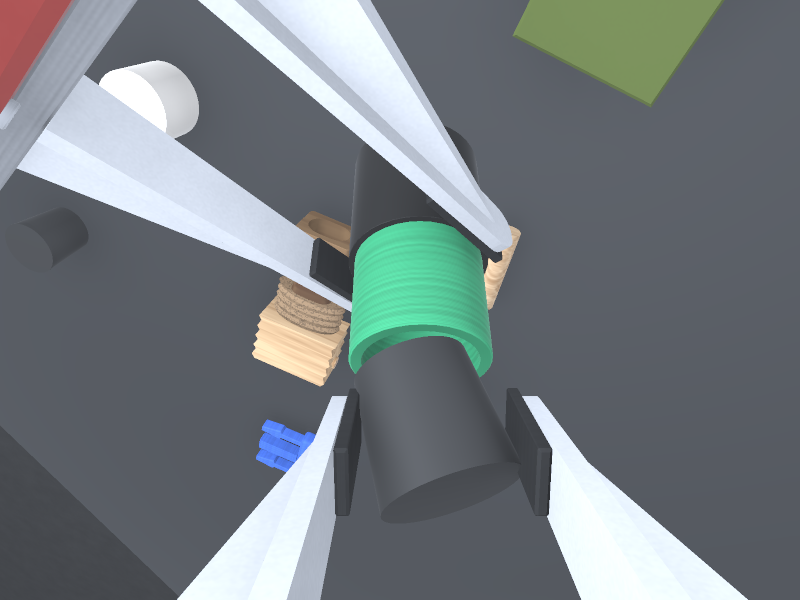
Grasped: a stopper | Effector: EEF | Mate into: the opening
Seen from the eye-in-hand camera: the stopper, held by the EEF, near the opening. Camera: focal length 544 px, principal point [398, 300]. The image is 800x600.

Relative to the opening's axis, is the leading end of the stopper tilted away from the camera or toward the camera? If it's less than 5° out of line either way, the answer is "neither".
neither
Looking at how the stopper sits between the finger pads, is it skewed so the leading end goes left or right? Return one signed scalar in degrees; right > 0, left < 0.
-16
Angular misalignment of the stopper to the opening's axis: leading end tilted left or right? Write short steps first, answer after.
Leading end at [410, 369]
20 mm back along its center line: [442, 462]
If it were straight, that would be at [411, 466]
The difference has a component of 30.9 px right
At about 5.49 px/mm, that's 30.9 / 5.49 = 5.6 mm
Its tail end leans asin(5.6 / 20) = 16° that way, so its leading end points left
Final answer: left
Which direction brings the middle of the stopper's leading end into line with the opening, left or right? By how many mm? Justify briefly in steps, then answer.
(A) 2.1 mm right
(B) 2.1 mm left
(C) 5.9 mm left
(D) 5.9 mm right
Leading end at [410, 369], opening at [420, 363]
Gap along the axis ≈ 4.1 mm
Pushed straight in, it lands at [410, 351]
Its miss has a component of 10.1 px left
Scale that way ≈ 4.74 px/mm
Offset = 10.1 / 4.74 = 2.1 mm
Final answer: A
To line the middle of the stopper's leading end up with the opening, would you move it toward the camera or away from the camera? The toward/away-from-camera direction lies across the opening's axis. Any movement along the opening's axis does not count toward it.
away
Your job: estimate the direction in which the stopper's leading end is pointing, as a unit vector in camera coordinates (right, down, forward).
[-0.28, -0.78, 0.56]
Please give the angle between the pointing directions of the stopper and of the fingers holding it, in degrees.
46°
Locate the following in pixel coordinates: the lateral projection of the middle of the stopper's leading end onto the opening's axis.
[420, 380]
